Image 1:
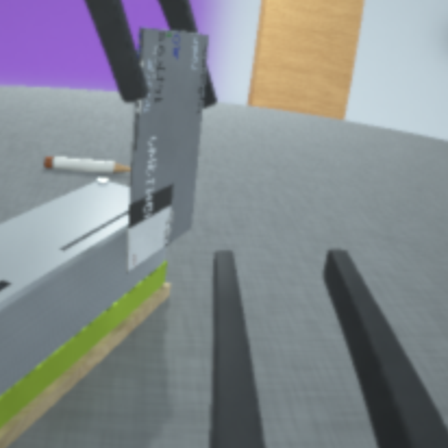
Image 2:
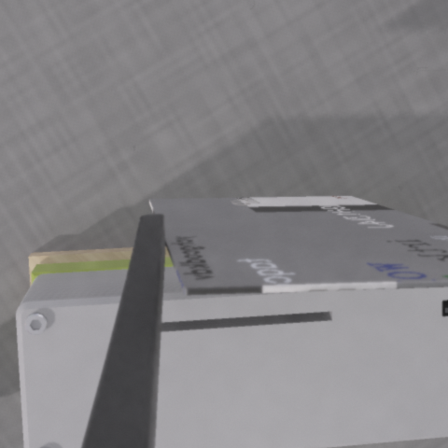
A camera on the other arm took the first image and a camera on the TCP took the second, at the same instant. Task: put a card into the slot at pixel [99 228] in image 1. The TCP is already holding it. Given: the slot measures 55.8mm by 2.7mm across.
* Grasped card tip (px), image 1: [162, 248]
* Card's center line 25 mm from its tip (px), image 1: [166, 189]
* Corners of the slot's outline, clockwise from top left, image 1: [59, 249], [128, 209], [133, 210], [64, 251]
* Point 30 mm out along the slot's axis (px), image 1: [103, 163]
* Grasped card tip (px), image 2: [251, 198]
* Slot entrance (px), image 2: [233, 322]
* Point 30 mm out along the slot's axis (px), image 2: [260, 360]
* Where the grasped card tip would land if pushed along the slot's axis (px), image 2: [248, 198]
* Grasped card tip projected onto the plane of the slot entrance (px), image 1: [161, 254]
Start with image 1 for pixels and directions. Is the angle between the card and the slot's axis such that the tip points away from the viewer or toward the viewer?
Toward
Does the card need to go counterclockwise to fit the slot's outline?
Yes
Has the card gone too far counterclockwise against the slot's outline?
No
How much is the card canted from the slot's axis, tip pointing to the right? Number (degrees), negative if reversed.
2
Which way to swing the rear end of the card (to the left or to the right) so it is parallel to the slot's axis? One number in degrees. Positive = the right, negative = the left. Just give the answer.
2
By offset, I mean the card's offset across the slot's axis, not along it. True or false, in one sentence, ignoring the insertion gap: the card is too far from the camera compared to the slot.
False, it is not too far from the camera.
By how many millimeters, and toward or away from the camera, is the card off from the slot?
20.7 mm toward the camera.
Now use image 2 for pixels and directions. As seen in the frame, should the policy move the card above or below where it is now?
Below
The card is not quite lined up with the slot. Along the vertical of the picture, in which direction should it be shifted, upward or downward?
Downward
